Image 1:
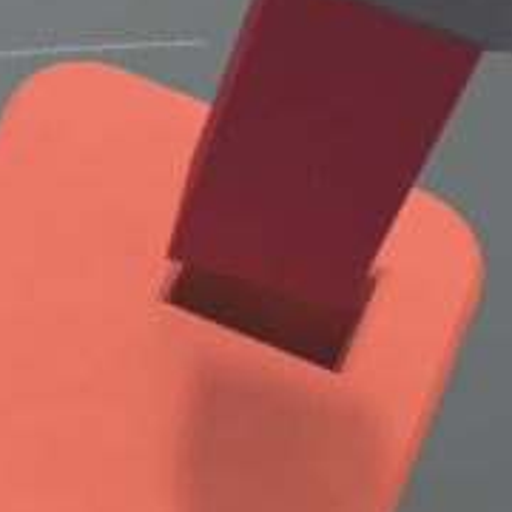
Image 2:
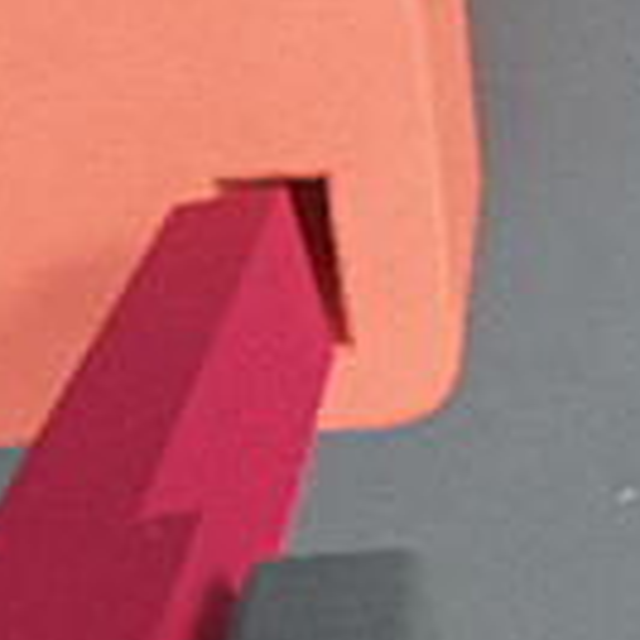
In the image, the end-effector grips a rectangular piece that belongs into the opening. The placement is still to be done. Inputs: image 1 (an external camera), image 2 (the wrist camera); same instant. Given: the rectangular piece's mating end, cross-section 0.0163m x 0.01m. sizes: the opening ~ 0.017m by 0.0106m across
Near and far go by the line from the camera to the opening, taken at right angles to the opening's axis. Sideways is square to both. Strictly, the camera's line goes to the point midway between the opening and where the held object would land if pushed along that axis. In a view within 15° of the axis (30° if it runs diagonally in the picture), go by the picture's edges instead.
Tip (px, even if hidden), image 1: [266, 238]
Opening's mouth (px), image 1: [273, 287]
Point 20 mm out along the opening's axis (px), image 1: [318, 186]
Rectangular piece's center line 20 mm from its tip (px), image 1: [313, 134]
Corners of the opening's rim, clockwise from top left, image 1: [206, 204], [381, 275], [341, 372], [164, 298]
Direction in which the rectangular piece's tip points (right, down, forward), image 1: [-0.01, 0.42, 0.91]
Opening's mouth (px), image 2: [282, 267]
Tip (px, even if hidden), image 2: [257, 278]
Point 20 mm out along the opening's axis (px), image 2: [251, 347]
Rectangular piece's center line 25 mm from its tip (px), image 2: [210, 391]
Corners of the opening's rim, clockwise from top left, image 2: [210, 181], [326, 176], [349, 348], [240, 354]
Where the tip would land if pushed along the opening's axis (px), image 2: [271, 245]
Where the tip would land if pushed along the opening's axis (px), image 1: [247, 283]

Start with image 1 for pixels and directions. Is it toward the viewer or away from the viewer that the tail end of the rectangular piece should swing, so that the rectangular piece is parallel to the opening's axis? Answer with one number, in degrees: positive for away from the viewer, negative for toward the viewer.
0

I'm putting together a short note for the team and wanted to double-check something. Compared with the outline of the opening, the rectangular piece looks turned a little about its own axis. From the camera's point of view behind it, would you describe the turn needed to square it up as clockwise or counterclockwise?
Clockwise

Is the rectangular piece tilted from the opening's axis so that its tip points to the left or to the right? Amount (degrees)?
0 deg

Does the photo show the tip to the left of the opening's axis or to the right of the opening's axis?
Left

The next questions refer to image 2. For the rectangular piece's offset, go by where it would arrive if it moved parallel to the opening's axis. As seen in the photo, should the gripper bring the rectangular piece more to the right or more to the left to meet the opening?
It should bring it more to the right.

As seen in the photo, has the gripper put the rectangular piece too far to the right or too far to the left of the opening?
It has put it too far to the left.
